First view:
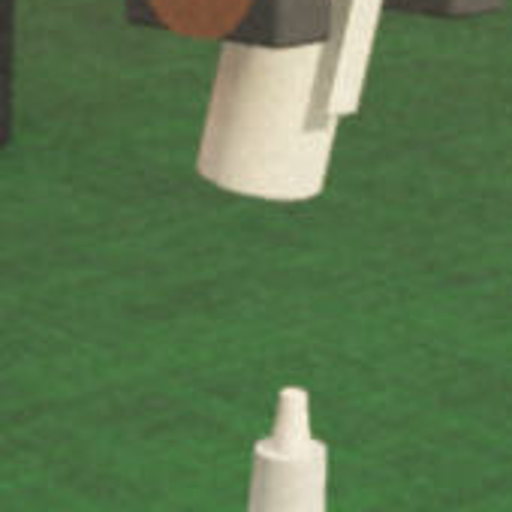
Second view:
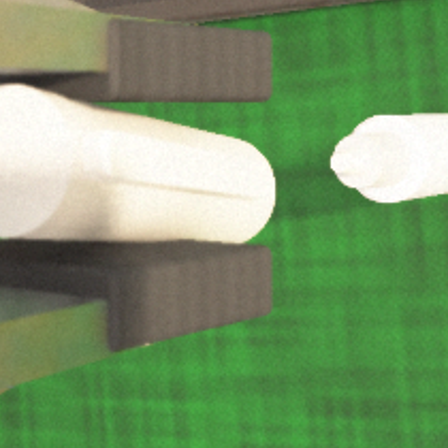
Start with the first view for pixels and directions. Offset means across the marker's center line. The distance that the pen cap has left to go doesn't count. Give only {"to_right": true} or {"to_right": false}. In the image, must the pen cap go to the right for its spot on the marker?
{"to_right": true}

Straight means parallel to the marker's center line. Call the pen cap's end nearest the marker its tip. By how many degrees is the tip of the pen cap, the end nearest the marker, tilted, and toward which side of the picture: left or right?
9° to the left

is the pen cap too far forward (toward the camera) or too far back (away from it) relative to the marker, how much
too far back, 1.6 mm

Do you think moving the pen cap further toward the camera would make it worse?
No

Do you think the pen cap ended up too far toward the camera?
No
